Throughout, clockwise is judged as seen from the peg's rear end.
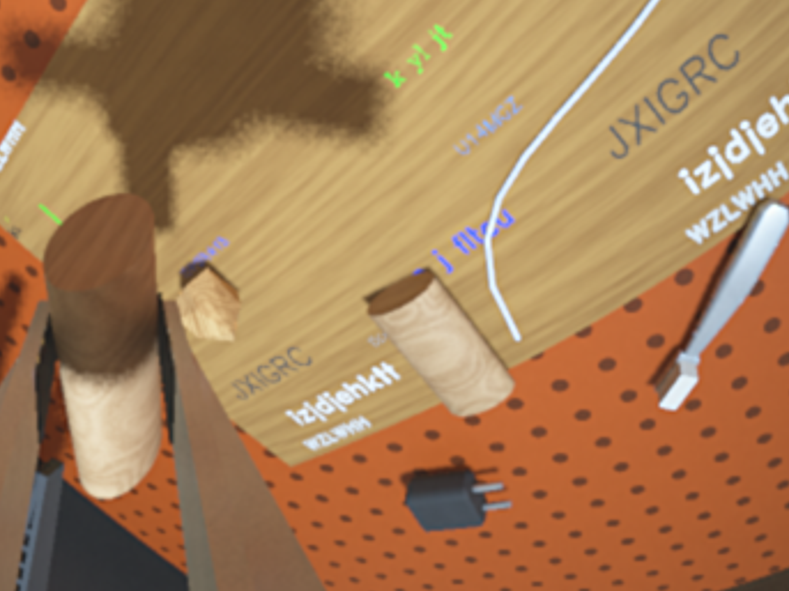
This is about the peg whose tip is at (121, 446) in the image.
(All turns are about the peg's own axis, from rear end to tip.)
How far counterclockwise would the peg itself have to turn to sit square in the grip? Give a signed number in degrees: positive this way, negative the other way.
+21
